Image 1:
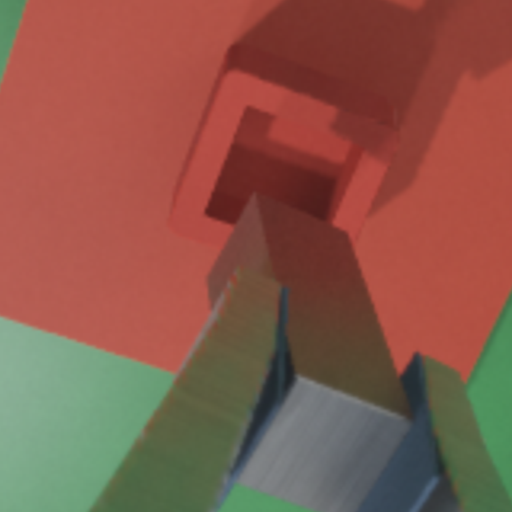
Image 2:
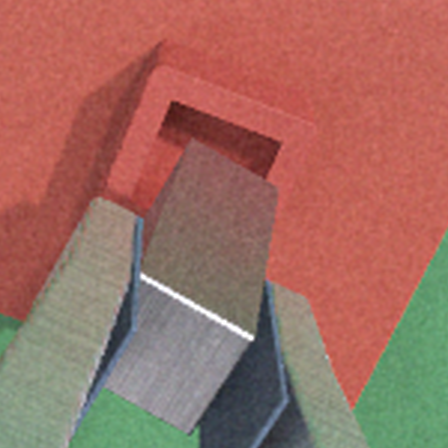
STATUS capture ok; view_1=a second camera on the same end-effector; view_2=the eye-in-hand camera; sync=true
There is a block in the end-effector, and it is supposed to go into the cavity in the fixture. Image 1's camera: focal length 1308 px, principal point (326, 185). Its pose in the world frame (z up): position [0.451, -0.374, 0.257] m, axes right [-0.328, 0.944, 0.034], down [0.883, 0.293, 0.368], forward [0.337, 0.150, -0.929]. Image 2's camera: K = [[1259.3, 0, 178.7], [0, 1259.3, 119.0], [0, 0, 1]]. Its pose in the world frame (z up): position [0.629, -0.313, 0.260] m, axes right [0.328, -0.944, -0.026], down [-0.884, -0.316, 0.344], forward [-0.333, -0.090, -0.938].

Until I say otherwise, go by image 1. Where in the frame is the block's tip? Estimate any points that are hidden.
(276, 253)

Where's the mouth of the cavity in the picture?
(283, 181)

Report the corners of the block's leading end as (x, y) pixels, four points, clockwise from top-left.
(254, 189), (347, 230), (297, 314), (206, 276)

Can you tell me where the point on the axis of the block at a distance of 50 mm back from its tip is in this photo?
(315, 415)

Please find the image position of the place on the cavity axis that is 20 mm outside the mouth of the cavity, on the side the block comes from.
(283, 223)

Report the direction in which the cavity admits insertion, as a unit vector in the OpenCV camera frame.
[-0.03, -0.37, 0.93]

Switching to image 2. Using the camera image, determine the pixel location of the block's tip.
(211, 202)

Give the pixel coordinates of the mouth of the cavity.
(205, 172)

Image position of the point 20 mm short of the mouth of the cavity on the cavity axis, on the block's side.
(204, 213)

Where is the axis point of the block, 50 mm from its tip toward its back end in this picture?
(173, 327)

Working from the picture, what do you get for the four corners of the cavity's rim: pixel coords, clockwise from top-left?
(171, 99), (283, 142), (236, 242), (128, 202)

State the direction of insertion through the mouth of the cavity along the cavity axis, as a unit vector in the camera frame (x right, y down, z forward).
[0.03, -0.34, 0.94]

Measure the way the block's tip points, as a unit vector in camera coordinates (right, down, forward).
[0.13, -0.30, 0.94]

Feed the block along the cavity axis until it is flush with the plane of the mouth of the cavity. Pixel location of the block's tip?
(211, 154)

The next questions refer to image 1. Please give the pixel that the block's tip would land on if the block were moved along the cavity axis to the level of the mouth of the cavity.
(276, 201)

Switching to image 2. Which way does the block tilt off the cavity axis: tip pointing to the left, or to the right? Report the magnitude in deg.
right, 6°

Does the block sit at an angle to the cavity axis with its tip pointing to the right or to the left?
right

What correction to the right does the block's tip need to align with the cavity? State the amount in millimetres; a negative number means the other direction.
-1.3

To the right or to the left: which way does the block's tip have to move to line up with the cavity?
left

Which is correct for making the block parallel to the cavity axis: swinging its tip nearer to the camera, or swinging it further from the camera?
nearer

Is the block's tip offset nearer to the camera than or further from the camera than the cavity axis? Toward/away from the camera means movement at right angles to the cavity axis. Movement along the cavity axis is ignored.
nearer

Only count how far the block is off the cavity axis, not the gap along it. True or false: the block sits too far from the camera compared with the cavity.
False

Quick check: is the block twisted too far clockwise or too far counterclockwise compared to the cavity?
clockwise

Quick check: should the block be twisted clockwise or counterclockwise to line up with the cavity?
counterclockwise

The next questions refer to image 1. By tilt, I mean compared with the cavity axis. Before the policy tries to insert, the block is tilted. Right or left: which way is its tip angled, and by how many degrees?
Left, 6 degrees

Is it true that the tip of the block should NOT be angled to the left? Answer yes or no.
yes

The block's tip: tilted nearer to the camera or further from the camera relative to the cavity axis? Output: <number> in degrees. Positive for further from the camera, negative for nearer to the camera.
-3
